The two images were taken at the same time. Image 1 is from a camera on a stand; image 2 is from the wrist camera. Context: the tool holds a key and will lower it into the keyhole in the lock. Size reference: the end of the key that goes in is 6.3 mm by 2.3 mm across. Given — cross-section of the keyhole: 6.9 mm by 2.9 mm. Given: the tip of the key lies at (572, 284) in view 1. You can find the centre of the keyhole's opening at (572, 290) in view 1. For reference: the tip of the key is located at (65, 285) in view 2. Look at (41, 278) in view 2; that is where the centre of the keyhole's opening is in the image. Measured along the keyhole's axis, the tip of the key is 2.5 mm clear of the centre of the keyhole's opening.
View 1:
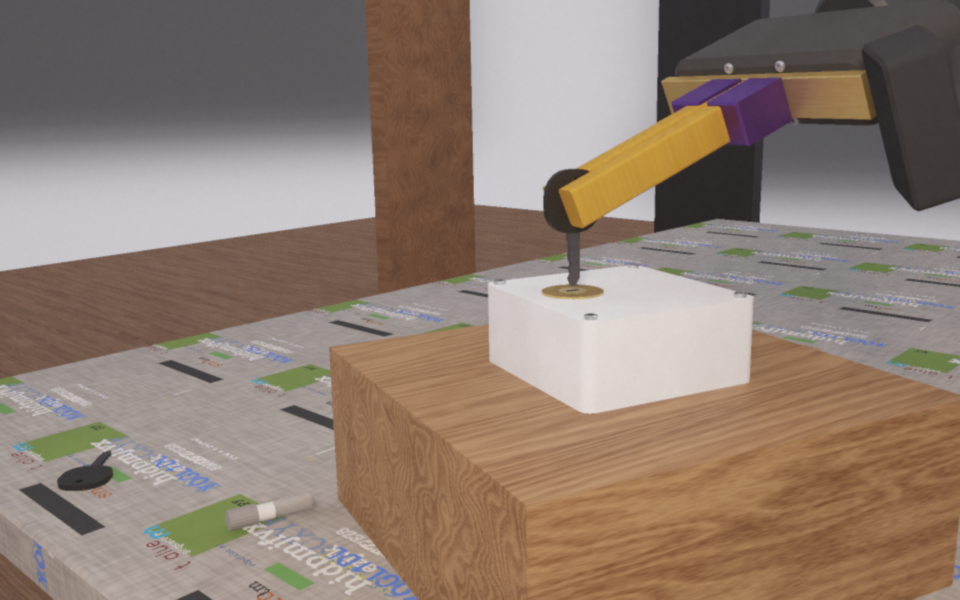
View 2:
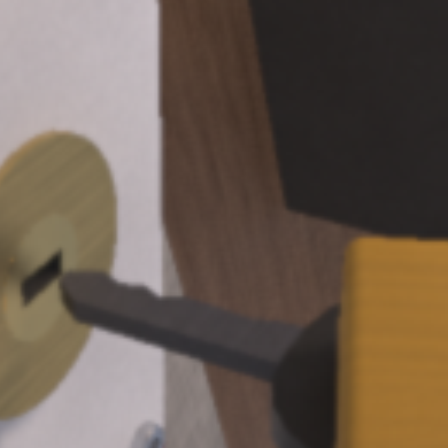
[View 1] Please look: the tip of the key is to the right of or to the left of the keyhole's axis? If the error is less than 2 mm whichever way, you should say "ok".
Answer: ok
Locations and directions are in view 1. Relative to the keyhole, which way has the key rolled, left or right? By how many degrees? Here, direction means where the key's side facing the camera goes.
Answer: 0°
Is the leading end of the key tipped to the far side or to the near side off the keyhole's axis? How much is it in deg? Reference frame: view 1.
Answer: 0°
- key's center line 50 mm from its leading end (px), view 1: (572, 171)
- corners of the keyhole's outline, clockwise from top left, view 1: (564, 290), (577, 289), (580, 290), (567, 291)
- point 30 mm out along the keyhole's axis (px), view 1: (572, 223)
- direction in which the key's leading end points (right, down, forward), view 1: [0.02, 0.97, 0.22]
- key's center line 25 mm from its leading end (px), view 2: (310, 360)
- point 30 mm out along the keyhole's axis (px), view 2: (336, 368)
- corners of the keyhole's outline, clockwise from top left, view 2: (20, 283), (61, 247), (62, 273), (22, 309)
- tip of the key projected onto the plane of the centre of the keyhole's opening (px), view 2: (41, 278)
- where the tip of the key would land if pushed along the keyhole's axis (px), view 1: (572, 290)
